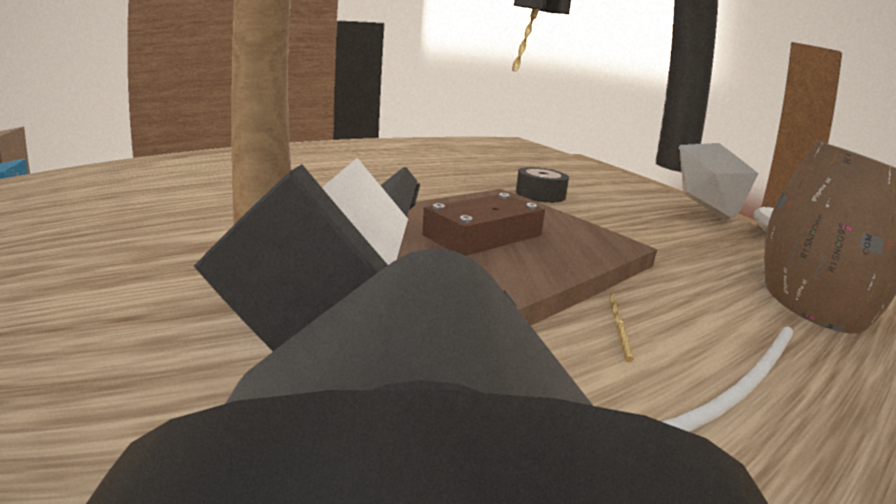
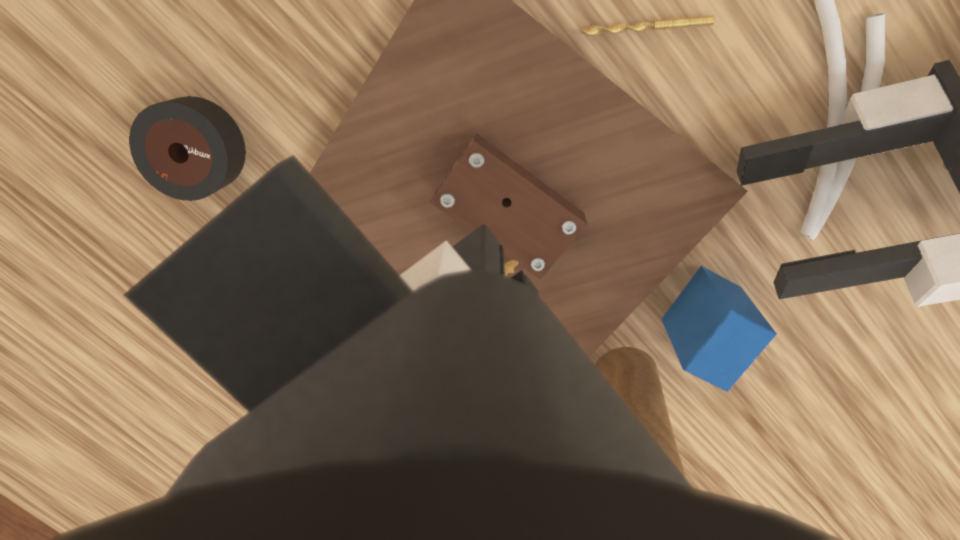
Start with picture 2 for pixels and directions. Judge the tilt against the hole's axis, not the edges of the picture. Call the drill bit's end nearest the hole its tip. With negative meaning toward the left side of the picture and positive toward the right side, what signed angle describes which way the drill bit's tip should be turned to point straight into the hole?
-12°
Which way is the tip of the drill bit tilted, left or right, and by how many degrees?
Right, 12 degrees
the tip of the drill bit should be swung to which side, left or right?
left
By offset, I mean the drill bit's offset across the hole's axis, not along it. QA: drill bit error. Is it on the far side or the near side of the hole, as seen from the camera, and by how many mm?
Near side, 3.1 mm
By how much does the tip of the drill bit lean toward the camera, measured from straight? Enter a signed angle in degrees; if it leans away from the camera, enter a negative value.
-11°
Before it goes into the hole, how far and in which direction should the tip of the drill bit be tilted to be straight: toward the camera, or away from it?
11° toward the camera
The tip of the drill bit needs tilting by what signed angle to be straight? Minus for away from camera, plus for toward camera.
+11°
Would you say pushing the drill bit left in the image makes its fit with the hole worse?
No
